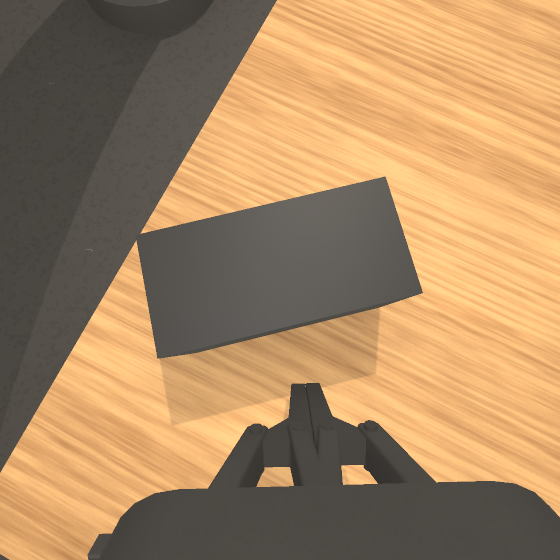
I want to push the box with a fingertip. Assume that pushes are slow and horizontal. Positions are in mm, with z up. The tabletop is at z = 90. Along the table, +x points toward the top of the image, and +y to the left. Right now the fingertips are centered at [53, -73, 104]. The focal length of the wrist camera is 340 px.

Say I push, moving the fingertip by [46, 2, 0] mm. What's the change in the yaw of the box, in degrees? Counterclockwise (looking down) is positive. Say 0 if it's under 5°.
10

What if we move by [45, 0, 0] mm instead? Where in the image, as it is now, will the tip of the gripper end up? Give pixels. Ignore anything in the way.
[304, 295]
